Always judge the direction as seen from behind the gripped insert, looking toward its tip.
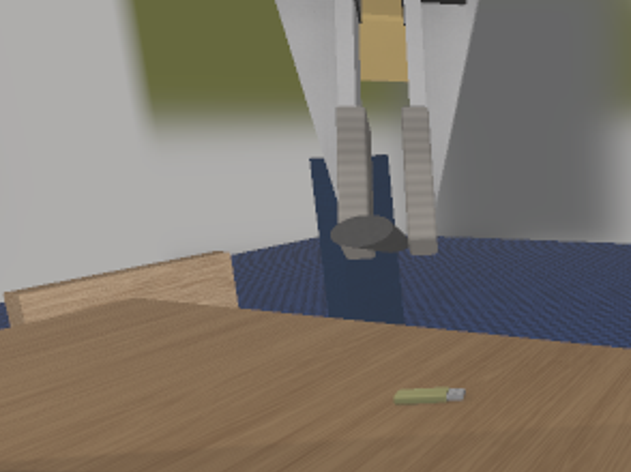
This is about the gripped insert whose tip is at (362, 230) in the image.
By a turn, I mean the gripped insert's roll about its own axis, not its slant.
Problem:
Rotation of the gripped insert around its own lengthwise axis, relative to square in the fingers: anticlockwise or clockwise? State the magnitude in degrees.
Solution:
Clockwise, 8°
